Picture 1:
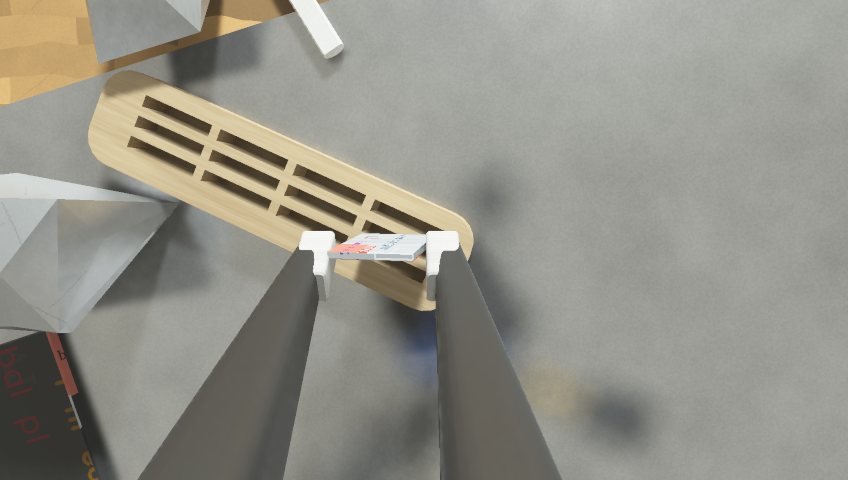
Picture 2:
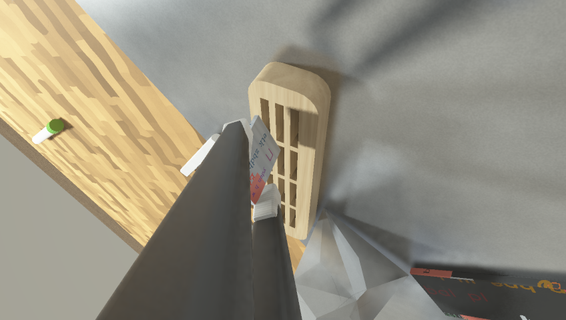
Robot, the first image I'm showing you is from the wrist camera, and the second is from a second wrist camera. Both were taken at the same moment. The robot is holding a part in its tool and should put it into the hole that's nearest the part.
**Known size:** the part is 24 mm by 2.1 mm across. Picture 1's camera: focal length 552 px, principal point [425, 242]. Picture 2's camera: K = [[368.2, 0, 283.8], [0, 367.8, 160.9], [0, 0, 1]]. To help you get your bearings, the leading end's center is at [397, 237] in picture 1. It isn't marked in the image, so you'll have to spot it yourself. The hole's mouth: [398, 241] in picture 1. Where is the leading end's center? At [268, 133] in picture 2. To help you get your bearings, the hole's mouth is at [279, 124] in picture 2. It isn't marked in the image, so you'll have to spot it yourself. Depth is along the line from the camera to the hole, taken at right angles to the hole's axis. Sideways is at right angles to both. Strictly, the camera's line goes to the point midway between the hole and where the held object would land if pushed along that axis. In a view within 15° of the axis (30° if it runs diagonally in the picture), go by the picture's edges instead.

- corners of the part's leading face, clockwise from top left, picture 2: [254, 114], [258, 114], [280, 149], [277, 149]
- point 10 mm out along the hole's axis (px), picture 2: [269, 138]
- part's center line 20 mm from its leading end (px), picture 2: [251, 167]
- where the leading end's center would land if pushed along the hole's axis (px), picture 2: [275, 122]
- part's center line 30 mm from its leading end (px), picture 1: [371, 255]
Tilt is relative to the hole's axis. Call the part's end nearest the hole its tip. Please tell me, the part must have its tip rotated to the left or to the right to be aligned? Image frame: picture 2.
To the right.
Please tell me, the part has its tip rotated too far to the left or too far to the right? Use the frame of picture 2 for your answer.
Too far to the left.
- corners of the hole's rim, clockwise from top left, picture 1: [366, 219], [436, 251], [431, 263], [361, 231]
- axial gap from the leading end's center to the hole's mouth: 7 mm
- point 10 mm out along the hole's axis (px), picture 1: [393, 243]
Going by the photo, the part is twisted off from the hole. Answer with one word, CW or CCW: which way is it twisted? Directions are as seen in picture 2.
CCW
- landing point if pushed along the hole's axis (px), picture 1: [401, 235]
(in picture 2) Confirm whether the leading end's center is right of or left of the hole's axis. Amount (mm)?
left, 2 mm
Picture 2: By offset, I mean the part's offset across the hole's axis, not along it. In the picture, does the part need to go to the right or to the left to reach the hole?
It needs to go to the right.
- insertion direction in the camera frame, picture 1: [0.11, -0.08, 0.99]
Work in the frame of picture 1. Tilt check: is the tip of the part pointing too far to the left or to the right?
right
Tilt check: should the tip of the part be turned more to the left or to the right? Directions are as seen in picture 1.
left
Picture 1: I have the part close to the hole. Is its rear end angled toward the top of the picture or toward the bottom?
Bottom
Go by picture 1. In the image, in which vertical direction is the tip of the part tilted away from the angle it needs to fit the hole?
Up
